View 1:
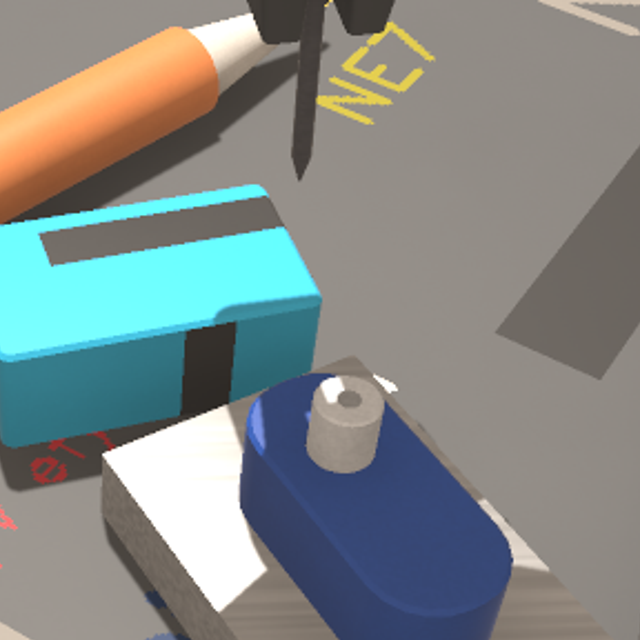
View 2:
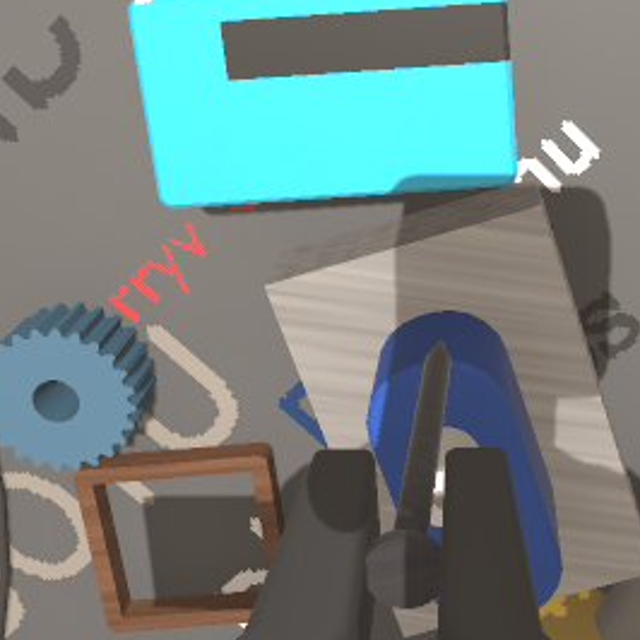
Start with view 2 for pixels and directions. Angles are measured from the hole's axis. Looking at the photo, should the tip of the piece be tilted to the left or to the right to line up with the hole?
To the left.
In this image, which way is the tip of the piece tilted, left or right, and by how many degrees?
Right, 2 degrees
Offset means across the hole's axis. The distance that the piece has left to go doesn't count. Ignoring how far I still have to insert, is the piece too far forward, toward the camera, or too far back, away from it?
It's too far forward.
